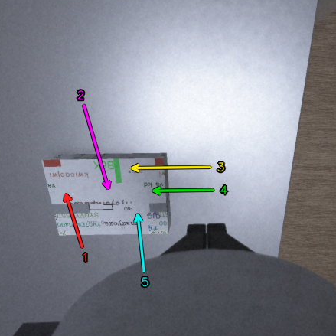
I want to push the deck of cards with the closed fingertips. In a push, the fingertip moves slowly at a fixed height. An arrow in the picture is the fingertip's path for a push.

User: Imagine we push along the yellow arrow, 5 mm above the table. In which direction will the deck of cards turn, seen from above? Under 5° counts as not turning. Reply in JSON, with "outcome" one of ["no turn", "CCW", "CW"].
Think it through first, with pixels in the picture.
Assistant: The push goes from (210, 167) to (132, 168).
In the picture, it goes mostly left.
The center of mass is at (112, 194).
The push's line passes above the center of mass.
Pushing left, above the center of mass, turns it counterclockwise.
Answer: {"outcome": "CCW"}
